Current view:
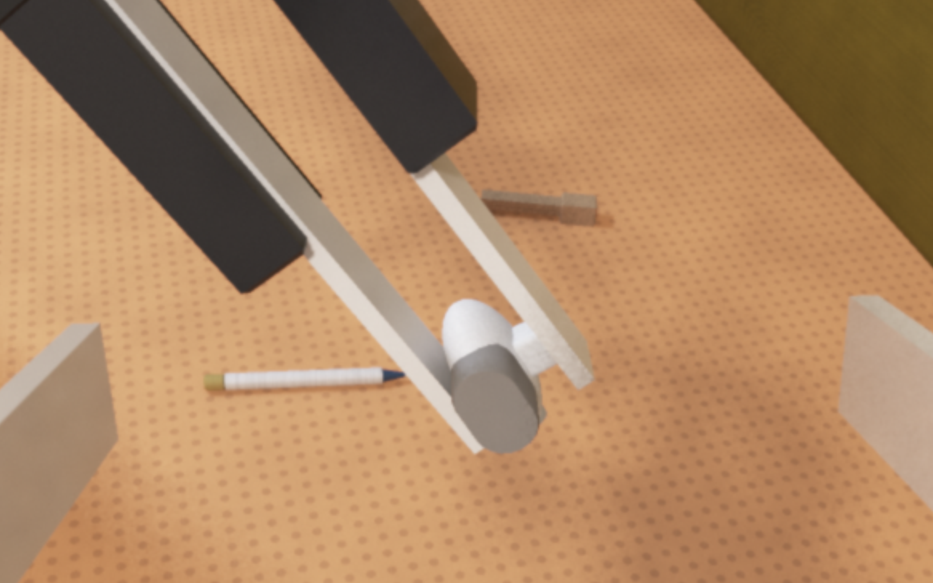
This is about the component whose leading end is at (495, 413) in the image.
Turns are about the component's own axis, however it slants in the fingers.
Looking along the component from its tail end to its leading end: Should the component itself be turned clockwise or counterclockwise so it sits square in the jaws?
Clockwise
